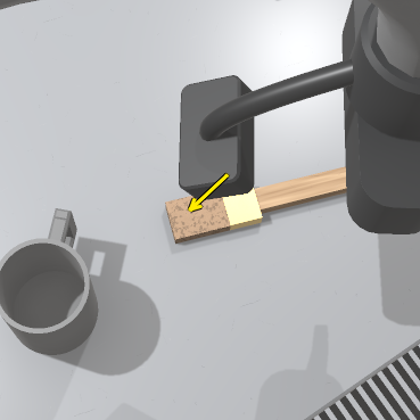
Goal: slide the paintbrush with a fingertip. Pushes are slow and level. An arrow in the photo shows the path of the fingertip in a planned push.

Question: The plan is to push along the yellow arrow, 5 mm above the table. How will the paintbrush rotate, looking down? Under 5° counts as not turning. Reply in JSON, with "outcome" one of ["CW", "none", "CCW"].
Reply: {"outcome": "CCW"}
